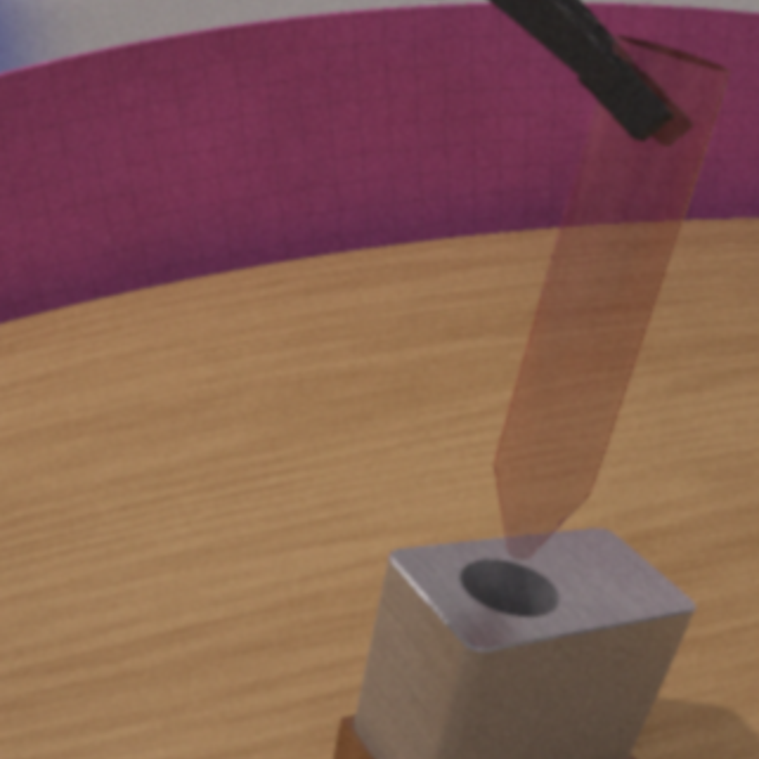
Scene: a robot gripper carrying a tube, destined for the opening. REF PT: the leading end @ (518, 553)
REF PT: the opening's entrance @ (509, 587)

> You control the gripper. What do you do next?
It's lined up and straight, so slide it straight in.
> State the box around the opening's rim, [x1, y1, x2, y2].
[460, 559, 559, 617]
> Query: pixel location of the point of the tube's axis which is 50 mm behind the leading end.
(576, 366)
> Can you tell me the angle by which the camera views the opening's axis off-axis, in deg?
59.7°
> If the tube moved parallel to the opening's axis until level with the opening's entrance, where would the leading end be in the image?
(508, 586)
